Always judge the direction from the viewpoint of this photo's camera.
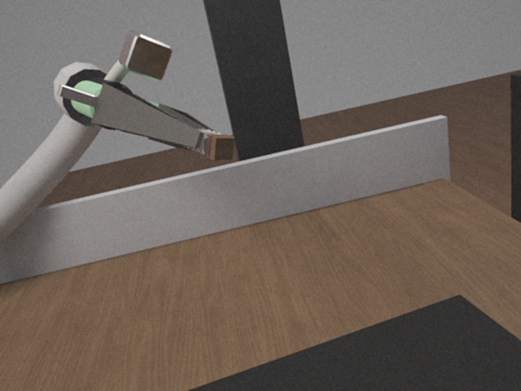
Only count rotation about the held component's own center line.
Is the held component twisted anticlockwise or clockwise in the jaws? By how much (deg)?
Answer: anticlockwise, 16 degrees
